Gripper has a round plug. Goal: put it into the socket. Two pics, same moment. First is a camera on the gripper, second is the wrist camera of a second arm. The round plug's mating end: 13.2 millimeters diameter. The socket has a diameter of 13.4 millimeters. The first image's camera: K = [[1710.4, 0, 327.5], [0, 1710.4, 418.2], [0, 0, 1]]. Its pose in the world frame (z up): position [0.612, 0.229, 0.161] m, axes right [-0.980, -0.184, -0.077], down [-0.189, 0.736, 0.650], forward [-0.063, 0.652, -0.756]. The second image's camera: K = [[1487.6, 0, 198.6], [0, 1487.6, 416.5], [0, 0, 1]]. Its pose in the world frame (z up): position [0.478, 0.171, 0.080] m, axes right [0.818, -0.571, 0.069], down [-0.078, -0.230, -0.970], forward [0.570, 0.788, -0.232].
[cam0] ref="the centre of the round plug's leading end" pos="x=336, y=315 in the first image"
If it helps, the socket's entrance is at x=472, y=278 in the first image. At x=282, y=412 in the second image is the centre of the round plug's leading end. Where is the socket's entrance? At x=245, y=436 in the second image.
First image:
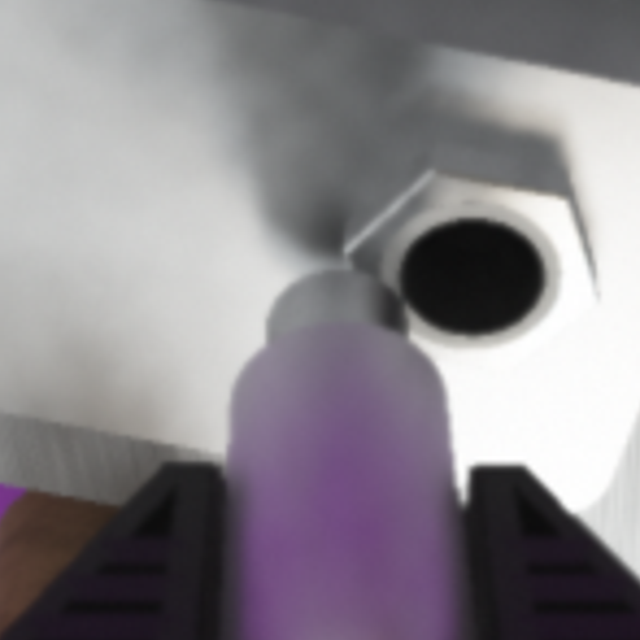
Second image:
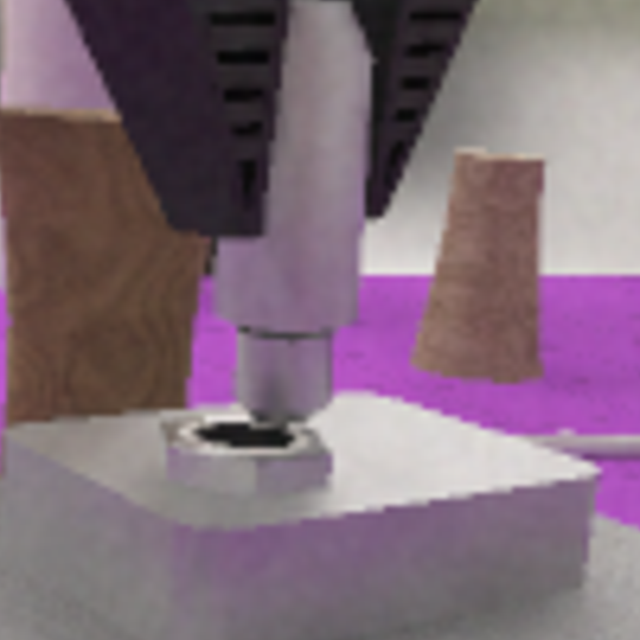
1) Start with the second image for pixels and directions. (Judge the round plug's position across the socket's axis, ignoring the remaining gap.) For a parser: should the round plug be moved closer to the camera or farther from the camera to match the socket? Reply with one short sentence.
It should be moved closer to the camera.

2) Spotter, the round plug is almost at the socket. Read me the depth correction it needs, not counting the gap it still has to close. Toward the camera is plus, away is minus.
+12.3 mm

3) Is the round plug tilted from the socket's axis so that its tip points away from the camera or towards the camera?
away

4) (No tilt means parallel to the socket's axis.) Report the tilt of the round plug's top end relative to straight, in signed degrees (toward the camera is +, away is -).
+5°

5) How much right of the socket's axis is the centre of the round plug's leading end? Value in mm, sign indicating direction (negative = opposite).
+4.6

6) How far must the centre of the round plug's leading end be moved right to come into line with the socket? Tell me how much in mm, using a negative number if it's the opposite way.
-4.6

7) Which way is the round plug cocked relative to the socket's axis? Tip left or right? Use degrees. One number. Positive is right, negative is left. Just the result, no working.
+2

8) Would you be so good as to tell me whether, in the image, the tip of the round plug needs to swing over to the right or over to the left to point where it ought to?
It needs to swing 2° over to the left.

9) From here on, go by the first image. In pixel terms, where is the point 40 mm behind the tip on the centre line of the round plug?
x=347, y=628

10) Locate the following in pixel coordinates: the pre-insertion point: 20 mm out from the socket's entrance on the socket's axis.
x=468, y=421

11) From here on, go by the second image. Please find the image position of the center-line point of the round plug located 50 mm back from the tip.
x=297, y=36

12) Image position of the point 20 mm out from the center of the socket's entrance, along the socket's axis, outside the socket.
x=257, y=282

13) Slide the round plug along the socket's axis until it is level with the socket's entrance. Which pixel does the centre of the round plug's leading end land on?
x=281, y=417

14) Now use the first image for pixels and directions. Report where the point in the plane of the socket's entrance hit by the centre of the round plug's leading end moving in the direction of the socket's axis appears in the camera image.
x=337, y=312

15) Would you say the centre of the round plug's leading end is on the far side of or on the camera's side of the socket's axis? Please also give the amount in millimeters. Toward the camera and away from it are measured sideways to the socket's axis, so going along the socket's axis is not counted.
far side, 4.9 mm

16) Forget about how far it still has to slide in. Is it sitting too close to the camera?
No
